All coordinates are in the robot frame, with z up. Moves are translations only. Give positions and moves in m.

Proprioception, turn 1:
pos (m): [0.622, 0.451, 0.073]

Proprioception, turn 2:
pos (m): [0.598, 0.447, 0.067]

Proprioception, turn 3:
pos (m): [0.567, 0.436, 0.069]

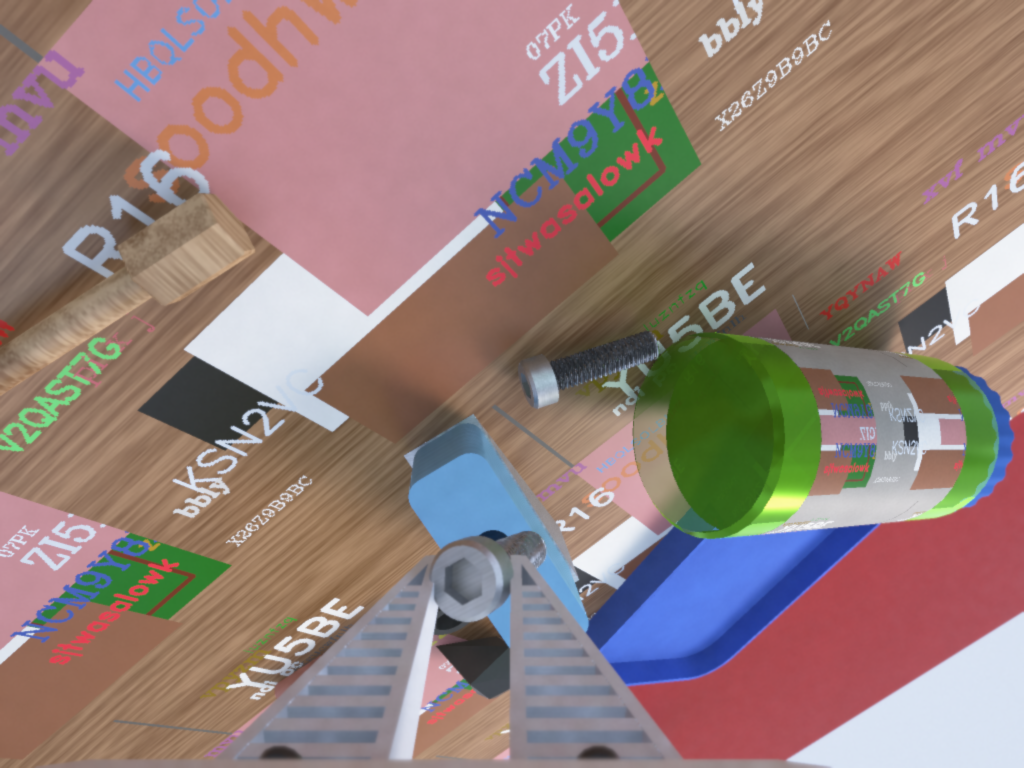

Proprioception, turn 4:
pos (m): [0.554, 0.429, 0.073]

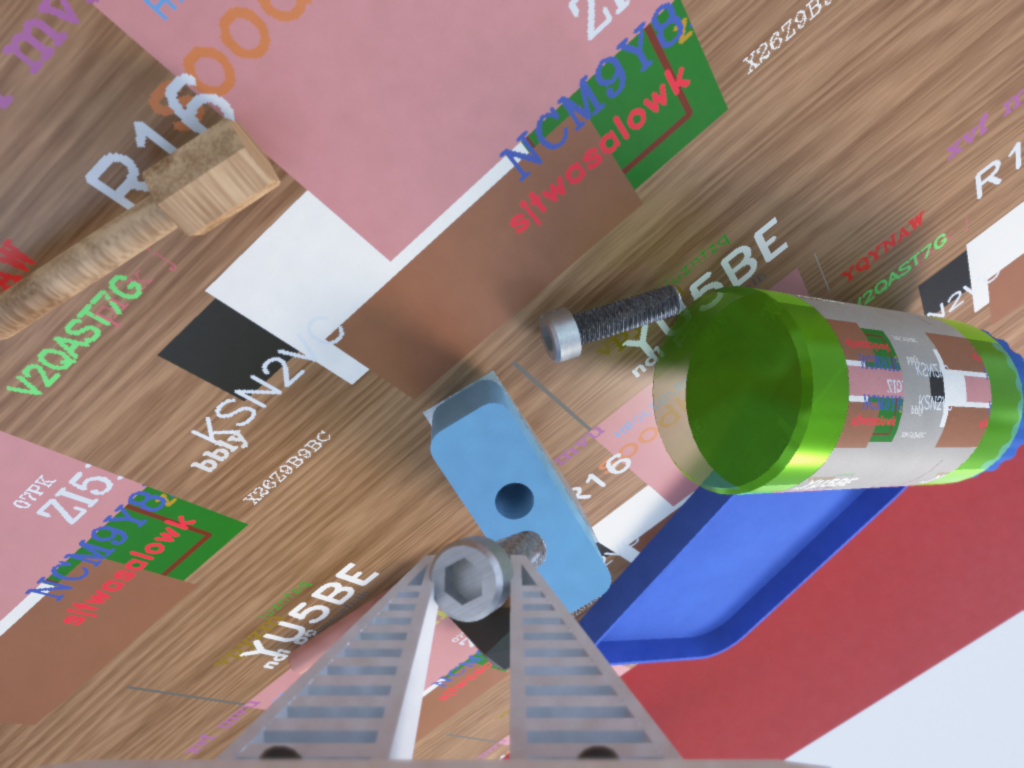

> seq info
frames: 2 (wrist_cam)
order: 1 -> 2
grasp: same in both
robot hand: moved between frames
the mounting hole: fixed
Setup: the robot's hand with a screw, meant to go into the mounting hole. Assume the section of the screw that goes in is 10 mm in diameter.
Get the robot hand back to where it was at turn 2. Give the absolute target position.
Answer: [0.598, 0.447, 0.067]
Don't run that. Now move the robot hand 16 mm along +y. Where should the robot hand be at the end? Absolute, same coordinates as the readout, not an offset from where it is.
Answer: [0.554, 0.445, 0.073]
